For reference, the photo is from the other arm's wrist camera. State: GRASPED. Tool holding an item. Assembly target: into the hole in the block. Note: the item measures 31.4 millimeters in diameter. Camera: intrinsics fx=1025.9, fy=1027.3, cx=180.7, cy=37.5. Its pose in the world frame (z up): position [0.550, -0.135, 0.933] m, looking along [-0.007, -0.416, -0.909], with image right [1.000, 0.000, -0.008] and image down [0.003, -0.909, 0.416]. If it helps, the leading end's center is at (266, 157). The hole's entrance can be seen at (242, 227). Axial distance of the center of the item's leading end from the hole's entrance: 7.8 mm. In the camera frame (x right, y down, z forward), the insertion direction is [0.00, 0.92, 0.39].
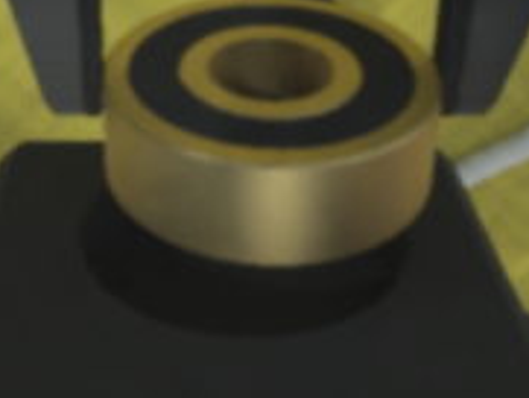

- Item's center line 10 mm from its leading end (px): (270, 68)
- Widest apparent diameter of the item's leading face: 324 px
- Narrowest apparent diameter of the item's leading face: 188 px
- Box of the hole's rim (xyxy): [81, 149, 405, 331]
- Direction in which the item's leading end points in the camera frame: [0.00, 0.88, 0.48]
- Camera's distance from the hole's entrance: 10.5 cm
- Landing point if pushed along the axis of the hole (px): (264, 225)
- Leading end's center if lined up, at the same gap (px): (244, 159)
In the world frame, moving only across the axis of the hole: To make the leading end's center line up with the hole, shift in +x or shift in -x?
-x
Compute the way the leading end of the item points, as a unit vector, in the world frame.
[0.00, -1.00, -0.07]
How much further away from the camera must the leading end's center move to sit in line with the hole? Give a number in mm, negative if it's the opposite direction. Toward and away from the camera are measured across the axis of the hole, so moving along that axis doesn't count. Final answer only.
-0.6
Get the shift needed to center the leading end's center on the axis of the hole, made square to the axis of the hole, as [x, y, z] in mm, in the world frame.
[-2.2, 0.0, 0.5]
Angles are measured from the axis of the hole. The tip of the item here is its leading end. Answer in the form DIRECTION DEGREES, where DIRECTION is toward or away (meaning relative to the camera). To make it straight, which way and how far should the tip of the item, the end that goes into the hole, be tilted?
toward 5
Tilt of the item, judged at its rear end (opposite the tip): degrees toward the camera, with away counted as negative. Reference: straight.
5°
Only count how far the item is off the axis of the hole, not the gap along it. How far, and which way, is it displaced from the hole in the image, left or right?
2.2 mm right
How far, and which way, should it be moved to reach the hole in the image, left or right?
2.2 mm left
